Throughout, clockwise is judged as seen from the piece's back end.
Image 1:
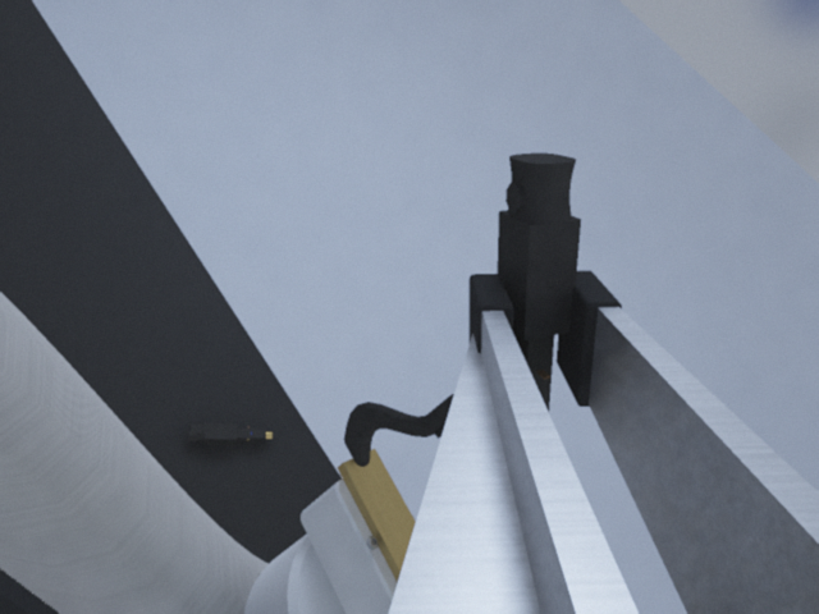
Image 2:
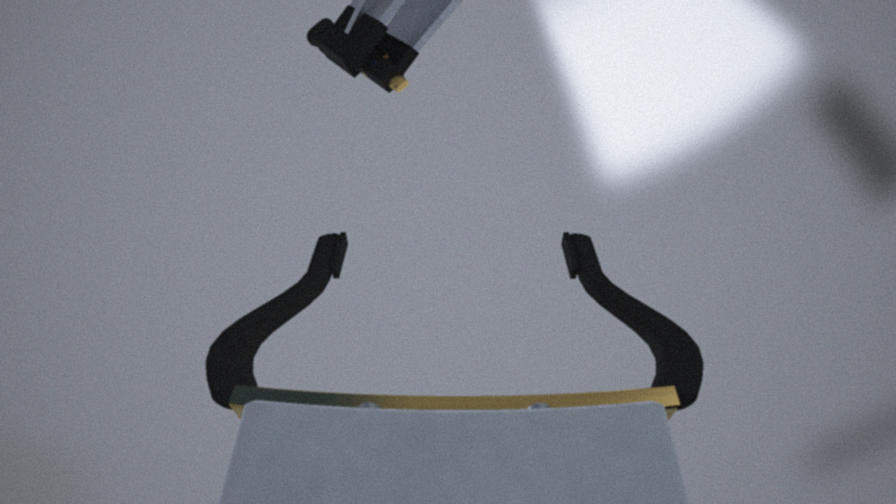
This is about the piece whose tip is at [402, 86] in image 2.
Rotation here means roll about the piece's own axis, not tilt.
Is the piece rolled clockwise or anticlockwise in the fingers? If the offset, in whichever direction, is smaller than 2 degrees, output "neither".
Anticlockwise
